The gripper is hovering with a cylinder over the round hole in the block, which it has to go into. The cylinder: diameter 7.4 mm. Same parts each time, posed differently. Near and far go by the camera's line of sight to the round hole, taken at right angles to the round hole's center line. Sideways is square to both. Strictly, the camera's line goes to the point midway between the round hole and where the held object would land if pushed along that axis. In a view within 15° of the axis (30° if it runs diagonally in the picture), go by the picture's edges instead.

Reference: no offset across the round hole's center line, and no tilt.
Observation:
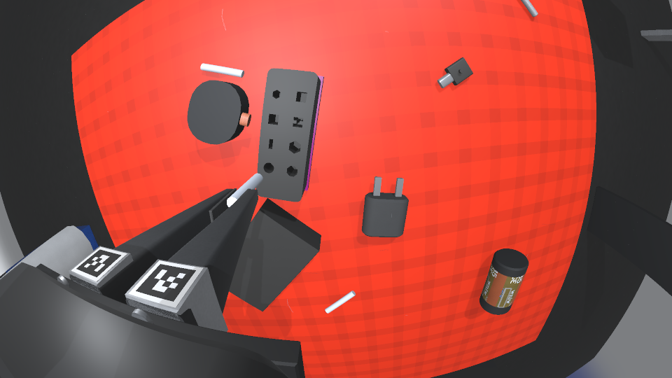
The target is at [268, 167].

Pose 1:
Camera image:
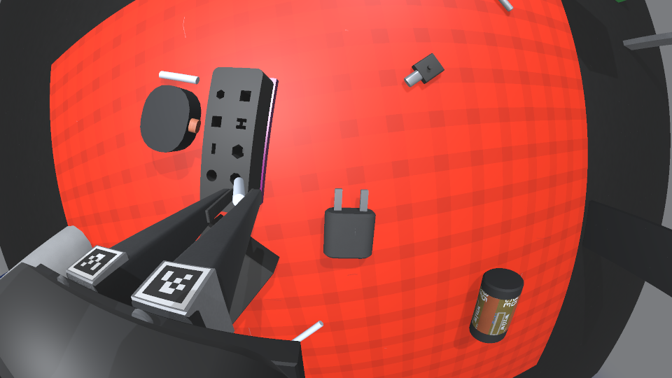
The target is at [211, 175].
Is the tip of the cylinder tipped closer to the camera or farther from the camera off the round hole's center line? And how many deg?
Farther, 18°
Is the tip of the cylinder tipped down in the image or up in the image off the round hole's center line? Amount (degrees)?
Up, 9°
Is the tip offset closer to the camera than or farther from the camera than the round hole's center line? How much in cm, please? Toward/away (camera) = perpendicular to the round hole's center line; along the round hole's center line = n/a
Closer, 1.9 cm
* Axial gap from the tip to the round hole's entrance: 0.1 cm

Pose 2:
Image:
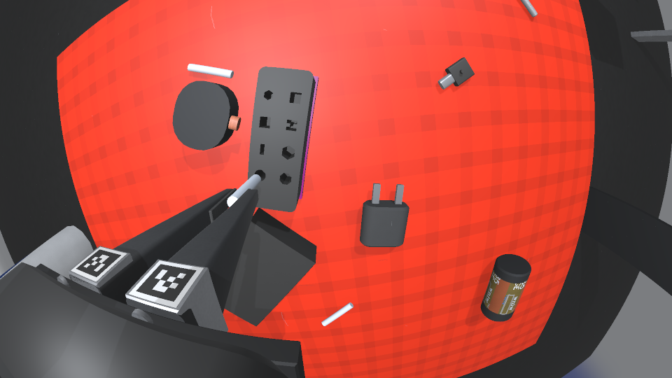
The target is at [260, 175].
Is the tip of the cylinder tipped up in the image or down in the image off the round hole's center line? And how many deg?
0°
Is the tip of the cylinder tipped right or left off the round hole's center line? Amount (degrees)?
0°
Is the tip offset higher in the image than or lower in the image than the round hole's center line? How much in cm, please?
0.0 cm
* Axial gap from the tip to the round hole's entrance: 1.1 cm
